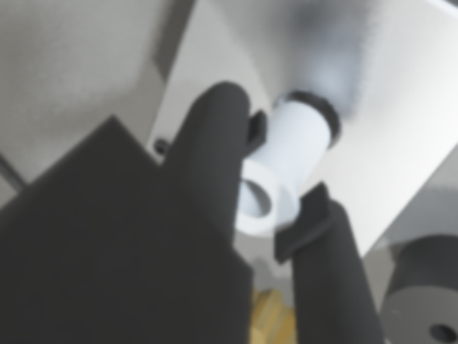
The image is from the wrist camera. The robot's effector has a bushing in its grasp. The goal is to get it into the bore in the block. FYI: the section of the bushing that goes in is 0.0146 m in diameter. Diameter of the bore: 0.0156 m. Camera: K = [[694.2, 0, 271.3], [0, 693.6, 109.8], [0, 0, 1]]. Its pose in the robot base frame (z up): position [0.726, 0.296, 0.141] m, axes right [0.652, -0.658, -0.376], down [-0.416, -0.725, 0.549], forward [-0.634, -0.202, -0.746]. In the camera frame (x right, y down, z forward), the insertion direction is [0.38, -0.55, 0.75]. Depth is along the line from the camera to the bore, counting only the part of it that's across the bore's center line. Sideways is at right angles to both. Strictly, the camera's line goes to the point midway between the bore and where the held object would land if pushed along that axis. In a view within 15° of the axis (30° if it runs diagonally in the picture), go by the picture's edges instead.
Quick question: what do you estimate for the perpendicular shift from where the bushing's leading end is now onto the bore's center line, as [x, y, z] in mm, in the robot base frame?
[0.2, -0.3, 0.0]

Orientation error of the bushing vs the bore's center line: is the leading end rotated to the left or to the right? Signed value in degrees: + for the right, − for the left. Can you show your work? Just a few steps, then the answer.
Leading end at [299, 129]
20 mm back along its center line: [261, 181]
If it were straight, that would be at [265, 185]
The difference has a component of 5.2 px to the left
At about 4.86 px/mm, that's 5.2 / 4.86 = 1.1 mm
Its tail end leans asin(1.1 / 20) = 3° that way, so its leading end points to the right
Final answer: 3

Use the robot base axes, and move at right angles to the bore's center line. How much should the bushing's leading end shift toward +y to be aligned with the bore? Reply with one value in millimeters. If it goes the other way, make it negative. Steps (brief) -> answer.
Move to the right ≈ 0.4 mm, along [0.37, -0.93, 0.00]
Move away from the viewer ≈ 0.0 mm, along [-0.93, -0.37, 0.00]
y: 0.4 × -0.93 + 0.0 × -0.37 = -0.4 mm
Final answer: -0.4

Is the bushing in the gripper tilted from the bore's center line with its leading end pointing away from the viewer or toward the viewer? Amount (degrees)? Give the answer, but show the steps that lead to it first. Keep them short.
Leading end at [299, 129]
20 mm back along its center line: [261, 181]
If it were straight, that would be at [265, 185]
The difference has a component of 0.7 px toward the viewer
At about 3.32 px/mm, that's 0.7 / 3.32 = 0.2 mm
Its tail end leans asin(0.2 / 20) = 1° that way, so its leading end points away from the viewer
Final answer: away, 1 degree

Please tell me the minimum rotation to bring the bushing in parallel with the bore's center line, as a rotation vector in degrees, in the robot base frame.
[3, 1, 0]

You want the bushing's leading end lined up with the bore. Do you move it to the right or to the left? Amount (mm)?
right, 0.4 mm
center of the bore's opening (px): [306, 121]
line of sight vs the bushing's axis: 41 degrees
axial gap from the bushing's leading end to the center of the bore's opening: 3.7 mm
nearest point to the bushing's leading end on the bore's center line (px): [300, 130]
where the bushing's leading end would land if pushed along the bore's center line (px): [304, 120]
